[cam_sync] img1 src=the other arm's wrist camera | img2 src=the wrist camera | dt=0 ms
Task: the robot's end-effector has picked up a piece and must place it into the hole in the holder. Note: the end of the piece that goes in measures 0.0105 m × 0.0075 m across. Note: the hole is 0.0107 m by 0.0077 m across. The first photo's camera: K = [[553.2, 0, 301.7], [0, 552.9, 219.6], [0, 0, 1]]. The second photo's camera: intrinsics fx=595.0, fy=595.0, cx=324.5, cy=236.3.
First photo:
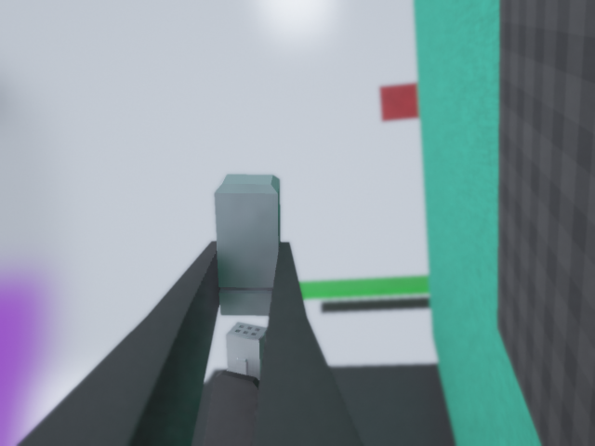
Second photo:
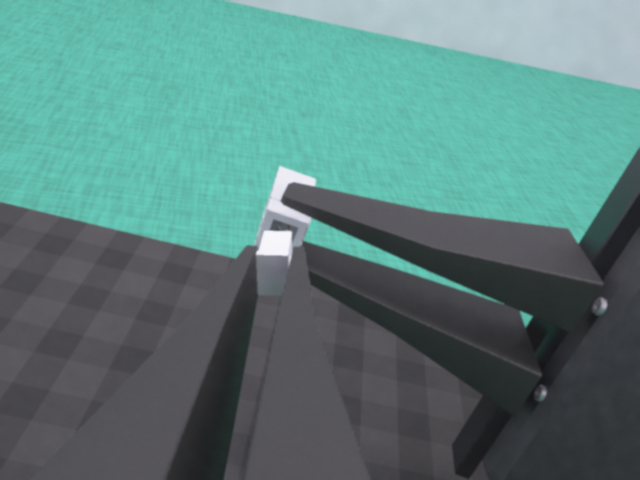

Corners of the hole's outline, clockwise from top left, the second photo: [273, 219], [298, 227], [287, 258], [262, 249]
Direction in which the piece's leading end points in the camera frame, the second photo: [0.03, -0.45, 0.89]
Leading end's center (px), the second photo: [278, 247]
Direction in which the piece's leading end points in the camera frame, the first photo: [0.00, -0.94, -0.35]
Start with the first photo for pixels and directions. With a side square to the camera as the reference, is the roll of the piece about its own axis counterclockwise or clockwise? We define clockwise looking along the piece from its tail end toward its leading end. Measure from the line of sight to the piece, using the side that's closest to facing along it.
Counterclockwise
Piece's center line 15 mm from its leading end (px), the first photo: [249, 373]
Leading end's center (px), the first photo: [247, 330]
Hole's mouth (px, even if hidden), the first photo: [251, 305]
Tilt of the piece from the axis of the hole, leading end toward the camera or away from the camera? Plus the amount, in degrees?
0°
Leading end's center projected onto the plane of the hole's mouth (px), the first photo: [246, 304]
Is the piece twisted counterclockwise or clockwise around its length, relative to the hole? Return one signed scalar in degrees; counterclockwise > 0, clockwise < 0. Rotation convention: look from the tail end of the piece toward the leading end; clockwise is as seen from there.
19
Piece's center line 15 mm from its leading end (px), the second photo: [272, 275]
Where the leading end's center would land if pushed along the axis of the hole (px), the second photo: [281, 234]
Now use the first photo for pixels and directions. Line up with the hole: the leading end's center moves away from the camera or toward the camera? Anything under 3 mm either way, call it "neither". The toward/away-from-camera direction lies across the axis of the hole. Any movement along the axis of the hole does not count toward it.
neither
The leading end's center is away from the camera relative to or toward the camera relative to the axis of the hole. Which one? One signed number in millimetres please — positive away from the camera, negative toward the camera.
0.3
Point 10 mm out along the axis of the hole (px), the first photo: [252, 335]
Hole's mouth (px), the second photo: [280, 238]
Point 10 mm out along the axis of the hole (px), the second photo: [276, 255]
